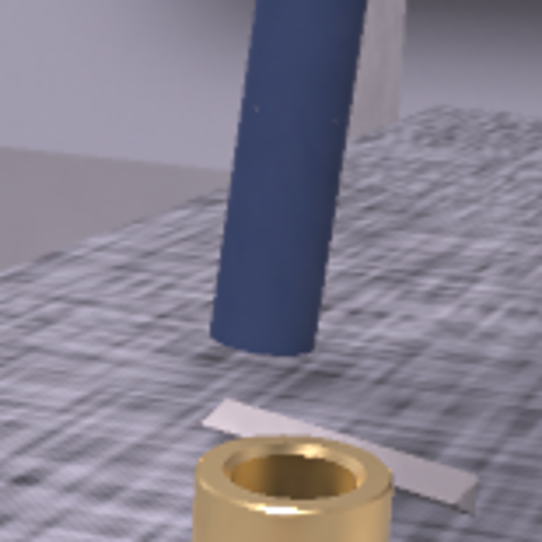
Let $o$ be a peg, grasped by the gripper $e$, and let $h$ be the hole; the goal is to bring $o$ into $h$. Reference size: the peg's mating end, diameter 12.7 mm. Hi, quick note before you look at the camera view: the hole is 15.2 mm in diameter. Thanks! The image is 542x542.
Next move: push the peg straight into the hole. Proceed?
Not yet. Swing the peg's tail end 5.0 degrees left and 4.0 degrees to the near side, pivoting on its tip. Shift the peg 4.8 mm right and 4.1 mm to the near side. Then push it straight in.
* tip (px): [262, 340]
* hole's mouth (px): [294, 470]
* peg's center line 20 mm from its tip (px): [286, 176]
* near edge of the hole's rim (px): [293, 495]
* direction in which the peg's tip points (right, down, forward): [-0.16, 0.96, 0.22]
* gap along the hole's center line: 14.7 mm
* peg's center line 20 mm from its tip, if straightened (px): [270, 177]
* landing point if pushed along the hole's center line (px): [255, 455]
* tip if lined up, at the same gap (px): [301, 354]
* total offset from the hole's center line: 6.3 mm
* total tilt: 6.4 degrees
